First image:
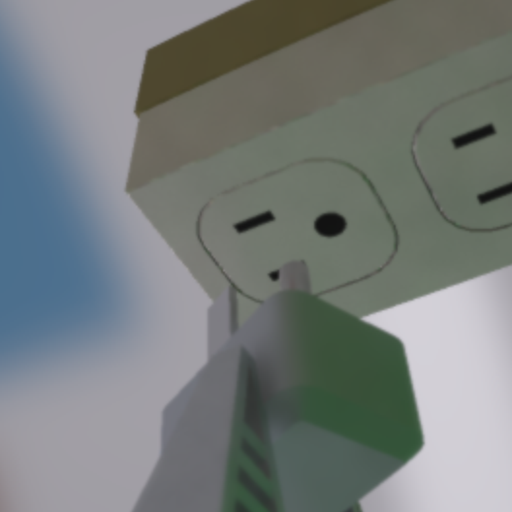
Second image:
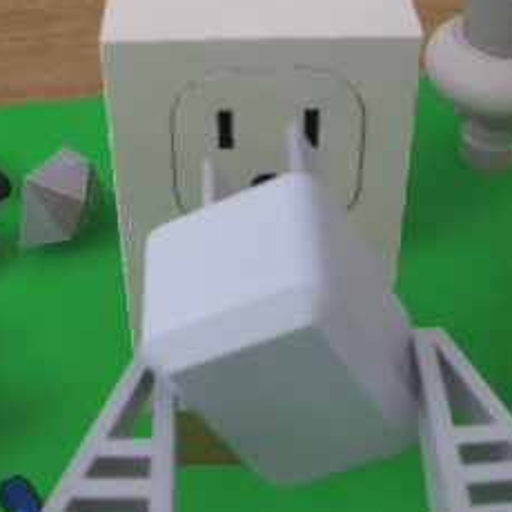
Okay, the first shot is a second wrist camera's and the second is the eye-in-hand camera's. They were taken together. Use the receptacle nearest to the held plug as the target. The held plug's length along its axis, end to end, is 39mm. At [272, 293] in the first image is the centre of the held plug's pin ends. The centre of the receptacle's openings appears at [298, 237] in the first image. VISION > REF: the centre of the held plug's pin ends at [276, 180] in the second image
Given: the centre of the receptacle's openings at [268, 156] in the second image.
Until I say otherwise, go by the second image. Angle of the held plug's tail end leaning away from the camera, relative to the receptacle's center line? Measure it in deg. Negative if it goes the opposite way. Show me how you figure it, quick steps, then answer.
If it were straight, the held plug would be seen about 38° from end-on
It's seen about 42° from end-on
Its tail end leans 42 - 38 = 4° away from the camera, so its tip points towards the camera
Answer: 4
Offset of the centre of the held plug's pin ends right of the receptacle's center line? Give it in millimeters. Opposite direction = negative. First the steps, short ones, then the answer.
Tip at [276, 180], receptacle at [268, 156]
Gap along the axis ≈ 11.7 mm
Pushed straight in, it lands at [272, 131]
Its miss has a component of 5.9 px right
Scale that way ≈ 6.71 px/mm
Offset = 5.9 / 6.71 = 0.9 mm
Answer: 0.9
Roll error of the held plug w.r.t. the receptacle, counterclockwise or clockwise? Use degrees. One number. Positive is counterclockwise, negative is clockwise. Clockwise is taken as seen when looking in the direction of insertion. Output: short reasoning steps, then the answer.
Across its tip, its midline runs from [230, 199] to [322, 161]
Matched to the receptacle, that would run from [224, 181] to [327, 179]
So it's rolled about 28° counterclockwise
Answer: 28
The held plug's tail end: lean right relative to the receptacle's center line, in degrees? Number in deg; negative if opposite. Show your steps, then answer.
Tip at [276, 180]
30 mm back along its center line: [290, 351]
If it were straight, that would be at [287, 340]
The difference has a component of 2.1 px right
At about 8.55 px/mm, that's 2.1 / 8.55 = 0.2 mm
Its tail end leans asin(0.2 / 30) = 0° that way
Answer: 0
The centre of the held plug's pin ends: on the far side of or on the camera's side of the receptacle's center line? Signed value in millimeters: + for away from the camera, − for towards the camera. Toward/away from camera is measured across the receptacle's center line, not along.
-4.7
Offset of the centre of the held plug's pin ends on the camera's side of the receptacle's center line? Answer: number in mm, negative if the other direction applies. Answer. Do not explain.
4.7
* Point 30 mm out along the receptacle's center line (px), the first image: [303, 374]
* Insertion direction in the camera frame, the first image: [0.05, -0.68, 0.73]
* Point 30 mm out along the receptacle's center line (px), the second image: [277, 298]
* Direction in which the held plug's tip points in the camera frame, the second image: [-0.01, -0.65, 0.76]
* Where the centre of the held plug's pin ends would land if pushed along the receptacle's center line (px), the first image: [272, 244]
